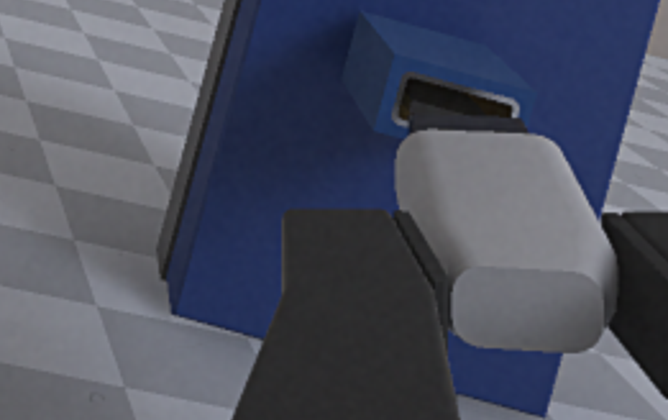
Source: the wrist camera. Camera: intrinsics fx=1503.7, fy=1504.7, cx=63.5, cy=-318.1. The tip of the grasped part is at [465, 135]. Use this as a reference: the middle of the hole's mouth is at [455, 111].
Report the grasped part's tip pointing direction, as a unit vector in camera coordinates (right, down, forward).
[0.14, -0.04, 0.99]

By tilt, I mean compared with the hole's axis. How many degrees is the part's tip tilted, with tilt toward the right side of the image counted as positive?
7.2°

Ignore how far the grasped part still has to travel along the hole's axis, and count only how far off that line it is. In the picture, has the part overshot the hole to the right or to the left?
It has overshot to the left.

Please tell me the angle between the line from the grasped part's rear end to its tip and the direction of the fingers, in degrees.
7.6

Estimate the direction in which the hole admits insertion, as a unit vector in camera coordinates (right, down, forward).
[0.02, 0.00, 1.00]

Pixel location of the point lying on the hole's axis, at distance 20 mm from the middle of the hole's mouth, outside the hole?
[504, 169]

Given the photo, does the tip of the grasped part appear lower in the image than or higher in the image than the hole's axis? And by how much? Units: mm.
1 mm lower

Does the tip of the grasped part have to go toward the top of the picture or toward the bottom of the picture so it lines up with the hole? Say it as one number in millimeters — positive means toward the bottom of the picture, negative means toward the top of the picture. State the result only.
-1

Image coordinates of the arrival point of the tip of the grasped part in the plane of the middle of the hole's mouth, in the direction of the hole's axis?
[449, 116]

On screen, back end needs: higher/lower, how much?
Higher, 2.2°

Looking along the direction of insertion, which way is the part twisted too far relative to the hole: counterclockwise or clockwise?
counterclockwise

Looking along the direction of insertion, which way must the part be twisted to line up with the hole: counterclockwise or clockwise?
clockwise

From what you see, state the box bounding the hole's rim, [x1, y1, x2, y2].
[396, 76, 514, 147]

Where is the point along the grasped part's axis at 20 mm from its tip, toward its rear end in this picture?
[490, 207]

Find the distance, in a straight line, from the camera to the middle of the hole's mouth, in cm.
18.2 cm
